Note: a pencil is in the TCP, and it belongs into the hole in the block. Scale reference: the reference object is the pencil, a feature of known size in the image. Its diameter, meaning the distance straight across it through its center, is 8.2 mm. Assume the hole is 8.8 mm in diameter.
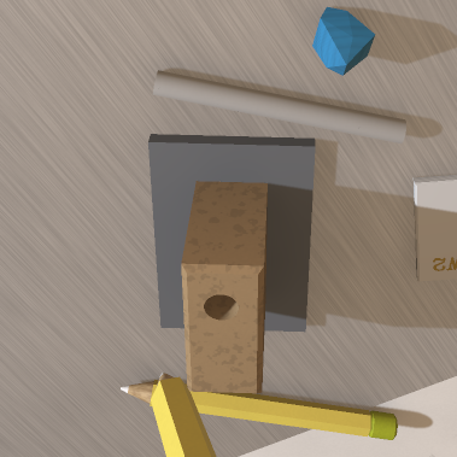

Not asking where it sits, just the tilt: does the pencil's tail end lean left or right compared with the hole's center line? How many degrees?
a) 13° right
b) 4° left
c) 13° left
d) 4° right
a
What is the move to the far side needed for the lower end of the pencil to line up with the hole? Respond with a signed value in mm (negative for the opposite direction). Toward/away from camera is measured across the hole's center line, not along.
5.2
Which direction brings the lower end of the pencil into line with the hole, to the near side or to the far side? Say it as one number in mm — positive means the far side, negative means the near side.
5.2
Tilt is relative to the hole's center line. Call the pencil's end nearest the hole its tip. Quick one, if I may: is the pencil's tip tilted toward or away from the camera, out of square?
Away
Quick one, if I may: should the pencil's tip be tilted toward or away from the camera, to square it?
Toward
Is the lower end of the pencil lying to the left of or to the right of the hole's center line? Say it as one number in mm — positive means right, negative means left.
-11.2
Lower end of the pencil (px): x=163, y=374
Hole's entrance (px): x=221, y=307
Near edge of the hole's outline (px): x=223, y=294
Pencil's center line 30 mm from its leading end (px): x=187, y=444
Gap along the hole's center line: 25.1 mm
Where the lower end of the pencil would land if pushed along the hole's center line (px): x=178, y=286
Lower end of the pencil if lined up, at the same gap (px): x=211, y=396
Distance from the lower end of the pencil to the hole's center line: 12.4 mm
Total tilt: 33°
